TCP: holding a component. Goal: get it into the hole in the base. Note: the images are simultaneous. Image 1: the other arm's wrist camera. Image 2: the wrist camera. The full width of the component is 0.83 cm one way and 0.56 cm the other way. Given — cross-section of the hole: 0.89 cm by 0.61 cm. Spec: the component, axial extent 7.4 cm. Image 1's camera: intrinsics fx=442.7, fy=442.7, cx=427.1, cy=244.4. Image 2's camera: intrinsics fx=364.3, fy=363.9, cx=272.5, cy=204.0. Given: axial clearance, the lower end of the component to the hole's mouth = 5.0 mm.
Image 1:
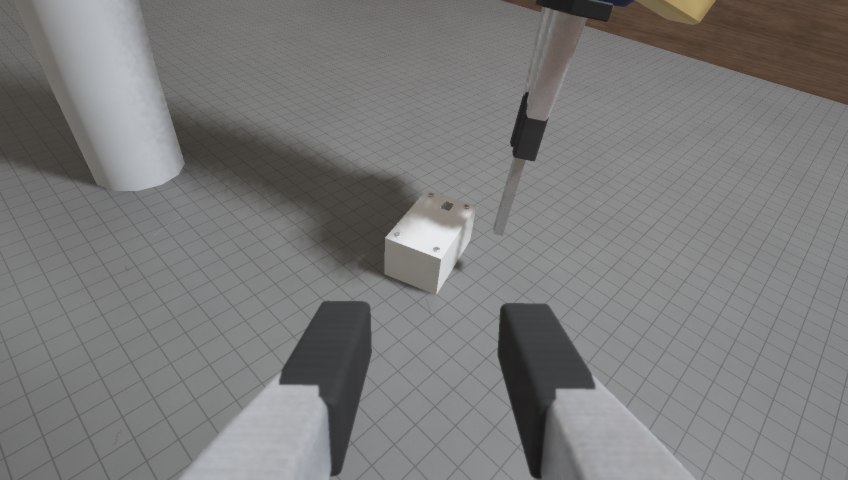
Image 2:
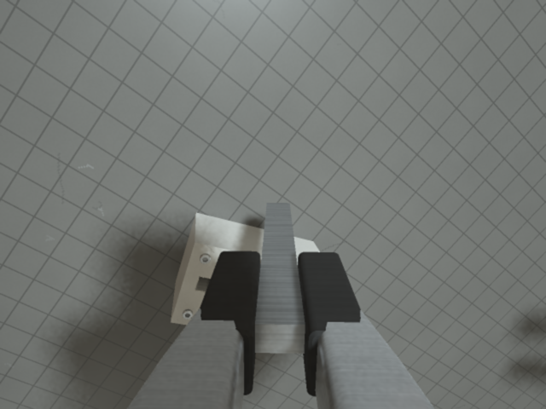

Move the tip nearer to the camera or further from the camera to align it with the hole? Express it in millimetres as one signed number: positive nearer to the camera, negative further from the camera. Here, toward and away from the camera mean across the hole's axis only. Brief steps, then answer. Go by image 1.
Image 1: tip at (497, 231), hole at (447, 205)
Image 2: tip at (278, 210), hole at (208, 285)
Let g be the gap along the axis, d the offset away from image 1's camera, and s the offset to the right in image 1
s ≈ 34.2 mm
In image 1 it looks -11.6 mm out along the axis: 0.81 g + 0.59 d - 0.04 s = -11.6
In image 2 it looks 25.8 mm across the axis (right is positive): -1.0 d + 0.05 s = 25.8
Solving: g = 4.9 mm, d = -24.1 mm
Answer: -24.1

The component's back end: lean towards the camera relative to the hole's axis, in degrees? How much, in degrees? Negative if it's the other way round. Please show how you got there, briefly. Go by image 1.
If it were straight, the component would be seen about 52° from end-on
It's seen about 63° from end-on
Its back end leans 63 - 52 = 11° further from the camera, so its tip points nearer to the camera
Answer: -11

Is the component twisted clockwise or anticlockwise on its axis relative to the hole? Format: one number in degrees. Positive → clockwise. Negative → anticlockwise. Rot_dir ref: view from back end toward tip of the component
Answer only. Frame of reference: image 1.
-18
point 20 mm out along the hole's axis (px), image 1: (450, 180)
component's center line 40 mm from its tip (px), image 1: (515, 170)
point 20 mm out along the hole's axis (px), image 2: (209, 317)
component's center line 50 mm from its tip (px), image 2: (278, 272)
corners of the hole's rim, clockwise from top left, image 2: (199, 276), (221, 281), (217, 294), (195, 290)
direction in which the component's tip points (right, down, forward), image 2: [0.01, -0.28, 0.96]
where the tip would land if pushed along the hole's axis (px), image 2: (275, 205)
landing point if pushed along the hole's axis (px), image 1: (496, 238)

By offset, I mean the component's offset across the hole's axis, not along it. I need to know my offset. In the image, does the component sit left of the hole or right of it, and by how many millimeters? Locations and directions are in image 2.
Right of it, 31.8 mm

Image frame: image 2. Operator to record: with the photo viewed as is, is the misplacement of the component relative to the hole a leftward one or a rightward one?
Rightward
